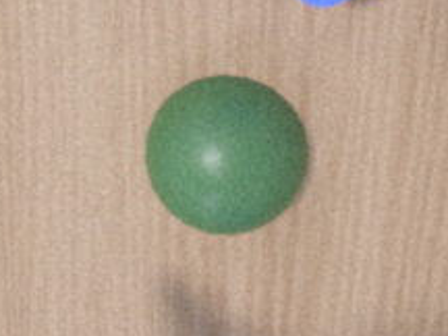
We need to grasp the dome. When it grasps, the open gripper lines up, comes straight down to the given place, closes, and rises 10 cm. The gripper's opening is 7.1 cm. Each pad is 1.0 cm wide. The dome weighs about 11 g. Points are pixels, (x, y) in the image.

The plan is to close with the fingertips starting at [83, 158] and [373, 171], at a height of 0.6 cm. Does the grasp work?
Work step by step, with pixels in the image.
Way in: clear.
The fingers overlap it by 1.5 cm from their tips.
Width at the pads: 3.8 cm
Once gripped, the pads press on it about 20° from head-on.
Weight: about 11 g
Center of mass: [225, 165], 0.1 cm horizontally from the middle of where it's gripped
The pads can hold that.
Answer: Yes
